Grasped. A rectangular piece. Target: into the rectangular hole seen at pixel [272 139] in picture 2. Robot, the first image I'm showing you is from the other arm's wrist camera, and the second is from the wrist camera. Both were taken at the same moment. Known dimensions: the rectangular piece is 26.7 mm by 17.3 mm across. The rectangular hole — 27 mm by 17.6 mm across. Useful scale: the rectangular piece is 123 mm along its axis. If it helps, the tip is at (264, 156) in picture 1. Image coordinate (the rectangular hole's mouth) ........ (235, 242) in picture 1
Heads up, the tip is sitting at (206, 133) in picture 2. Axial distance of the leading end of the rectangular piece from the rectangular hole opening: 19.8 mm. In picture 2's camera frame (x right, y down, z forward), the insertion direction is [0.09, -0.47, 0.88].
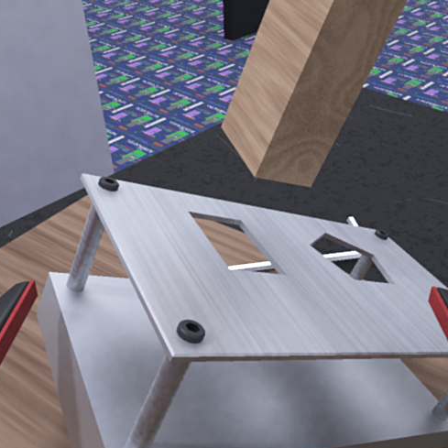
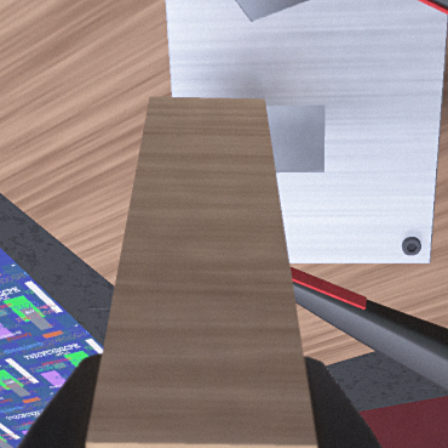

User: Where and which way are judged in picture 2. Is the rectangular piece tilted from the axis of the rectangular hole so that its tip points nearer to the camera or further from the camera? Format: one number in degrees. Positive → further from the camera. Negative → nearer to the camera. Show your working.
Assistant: If it were straight, the rectangular piece would be seen about 17° from end-on
It's seen about 21° from end-on
Its back end leans 21 - 17 = 4° further from the camera, so its tip points nearer to the camera
Answer: -4
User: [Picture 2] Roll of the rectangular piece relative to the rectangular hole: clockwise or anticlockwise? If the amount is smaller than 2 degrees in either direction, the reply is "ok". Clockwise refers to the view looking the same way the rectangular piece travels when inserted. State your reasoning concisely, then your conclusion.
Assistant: Across its tip, its midline runs from (150, 132) to (263, 134)
Matched to the rectangular hole, that would run from (150, 136) to (263, 130)
So it's rolled about 4° clockwise
Answer: clockwise
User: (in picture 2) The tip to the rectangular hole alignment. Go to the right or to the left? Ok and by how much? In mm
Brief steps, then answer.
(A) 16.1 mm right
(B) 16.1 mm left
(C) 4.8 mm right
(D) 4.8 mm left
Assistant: Tip at (206, 133), rectangular hole at (272, 139)
Gap along the axis ≈ 19.8 mm
Pushed straight in, it lands at (214, 111)
Its miss has a component of 62.6 px to the left
Scale that way ≈ 3.89 px/mm
Offset = 62.6 / 3.89 = 16.1 mm
Answer: A
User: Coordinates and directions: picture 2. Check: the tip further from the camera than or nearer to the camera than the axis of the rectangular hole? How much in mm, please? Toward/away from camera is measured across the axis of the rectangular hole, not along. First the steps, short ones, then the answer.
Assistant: Picture 2: tip at (206, 133), rectangular hole at (272, 139)
Picture 1: tip at (264, 156), rectangular hole at (235, 242)
Let g be the gap along the axis, d the offset away from picture 2's camera, and s the offset to the right in picture 2
s ≈ -16.1 mm
In picture 2 it looks 0.5 mm out along the axis: 0.29 g + 0.95 d + 0.11 s = 0.5
In picture 1 it looks 24.6 mm out along the axis: 0.92 g - 0.15 d - 0.36 s = 24.6
Solving: g = 19.8 mm, d = -3.7 mm
Answer: nearer, 3.7 mm
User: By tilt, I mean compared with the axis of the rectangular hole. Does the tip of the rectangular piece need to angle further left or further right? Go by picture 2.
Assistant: Further right
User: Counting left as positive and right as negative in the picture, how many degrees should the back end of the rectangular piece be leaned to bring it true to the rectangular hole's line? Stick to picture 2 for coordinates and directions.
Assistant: 6°
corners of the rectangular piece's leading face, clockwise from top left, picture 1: (221, 126), (272, 138), (310, 187), (254, 177)
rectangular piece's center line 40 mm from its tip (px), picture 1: (331, 6)
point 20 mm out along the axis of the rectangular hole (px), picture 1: (267, 174)
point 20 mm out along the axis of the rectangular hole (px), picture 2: (268, 164)
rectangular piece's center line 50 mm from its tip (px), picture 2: (205, 228)
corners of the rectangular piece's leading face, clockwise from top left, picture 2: (149, 96), (265, 98), (261, 168), (150, 166)
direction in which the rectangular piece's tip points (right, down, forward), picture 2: [-0.01, -0.54, 0.84]
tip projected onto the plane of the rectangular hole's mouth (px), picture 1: (236, 217)
